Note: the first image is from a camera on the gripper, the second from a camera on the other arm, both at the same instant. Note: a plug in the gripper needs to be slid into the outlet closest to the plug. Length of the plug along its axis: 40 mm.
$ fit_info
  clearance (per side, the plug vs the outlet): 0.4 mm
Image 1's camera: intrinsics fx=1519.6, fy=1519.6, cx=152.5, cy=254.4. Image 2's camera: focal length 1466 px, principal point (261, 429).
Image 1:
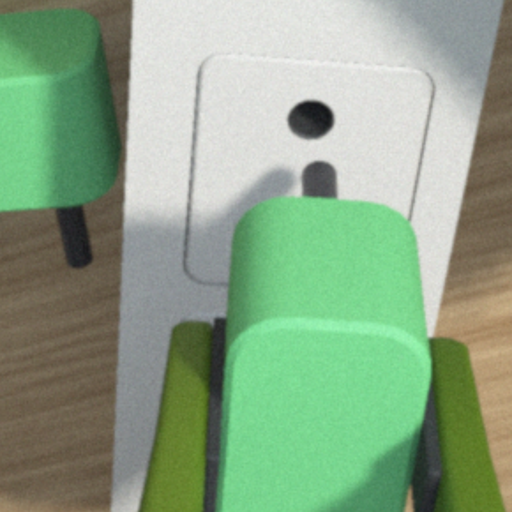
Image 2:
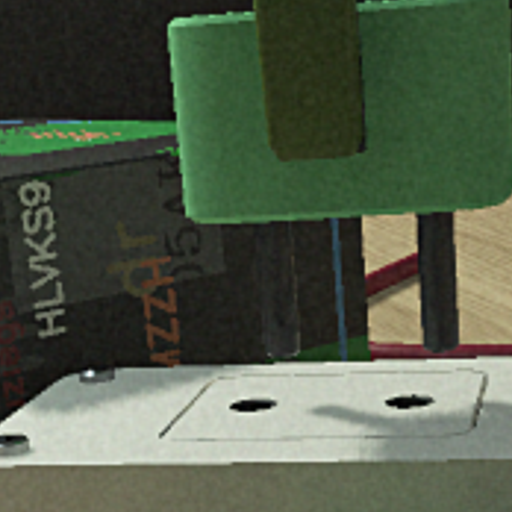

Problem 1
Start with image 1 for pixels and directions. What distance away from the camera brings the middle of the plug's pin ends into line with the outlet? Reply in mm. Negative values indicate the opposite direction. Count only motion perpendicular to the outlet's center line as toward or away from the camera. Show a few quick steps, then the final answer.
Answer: Image 1: leading end at (312, 234), outlet at (302, 182)
Image 2: leading end at (361, 352), outlet at (330, 403)
Let g be the gap along the axis, d the offset away from image 1's camera, and s the offset to the right in image 1
s ≈ 1.0 mm
In image 1 it looks 6.6 mm out along the axis: 0.57 g + 0.82 d = 6.6
In image 2 it looks 5.8 mm out along the axis: 0.96 g - 0.02 d + 0.26 s = 5.8
Solving: g = 5.9 mm, d = 4.0 mm
So: -4.0
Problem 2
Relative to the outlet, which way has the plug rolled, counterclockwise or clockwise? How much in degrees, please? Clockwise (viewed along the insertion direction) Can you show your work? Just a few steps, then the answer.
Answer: Across its leading end, its midline runs from (295, 233) to (328, 235)
Matched to the outlet, that would run from (295, 233) to (328, 236)
So it's rolled about 1° counterclockwise
So: 1° counterclockwise
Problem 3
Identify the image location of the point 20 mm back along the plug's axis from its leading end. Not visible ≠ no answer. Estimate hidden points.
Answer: (314, 337)
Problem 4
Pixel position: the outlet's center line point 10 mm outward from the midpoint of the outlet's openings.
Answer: (303, 228)
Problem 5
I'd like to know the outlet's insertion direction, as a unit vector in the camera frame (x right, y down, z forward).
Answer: [0.07, -0.61, 0.79]
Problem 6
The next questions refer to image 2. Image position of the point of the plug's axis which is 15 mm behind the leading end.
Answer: (353, 226)
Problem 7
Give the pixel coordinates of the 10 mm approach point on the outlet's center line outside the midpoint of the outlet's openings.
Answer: (324, 321)
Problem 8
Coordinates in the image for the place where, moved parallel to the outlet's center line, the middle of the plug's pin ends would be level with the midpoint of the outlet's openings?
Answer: (364, 399)
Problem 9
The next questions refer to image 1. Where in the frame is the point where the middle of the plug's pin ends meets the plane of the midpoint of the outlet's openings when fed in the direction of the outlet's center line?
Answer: (311, 207)
